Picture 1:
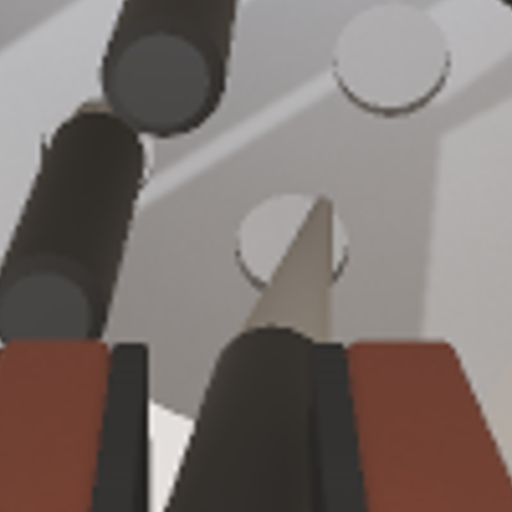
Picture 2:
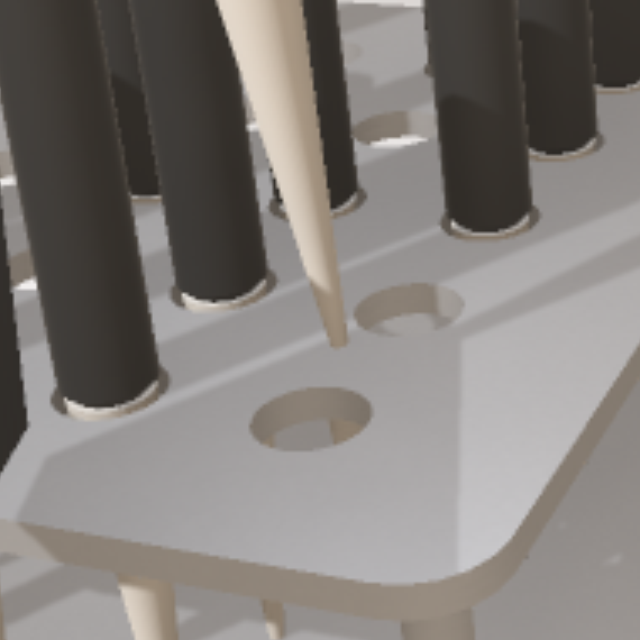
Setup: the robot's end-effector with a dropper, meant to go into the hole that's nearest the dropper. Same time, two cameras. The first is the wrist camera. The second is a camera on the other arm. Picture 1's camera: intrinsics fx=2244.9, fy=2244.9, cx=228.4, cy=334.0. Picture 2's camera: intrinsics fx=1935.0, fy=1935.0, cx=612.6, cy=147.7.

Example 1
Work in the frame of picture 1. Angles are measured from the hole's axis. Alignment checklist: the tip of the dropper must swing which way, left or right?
left
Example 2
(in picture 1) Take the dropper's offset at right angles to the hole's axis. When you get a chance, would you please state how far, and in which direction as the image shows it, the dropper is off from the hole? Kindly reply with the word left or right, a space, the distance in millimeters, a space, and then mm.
right 2 mm
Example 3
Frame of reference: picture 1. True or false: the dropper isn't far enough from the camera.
True
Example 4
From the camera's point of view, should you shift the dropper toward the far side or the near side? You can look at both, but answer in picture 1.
The far side
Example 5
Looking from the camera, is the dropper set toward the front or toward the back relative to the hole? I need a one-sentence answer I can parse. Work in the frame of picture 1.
It is set toward the front.
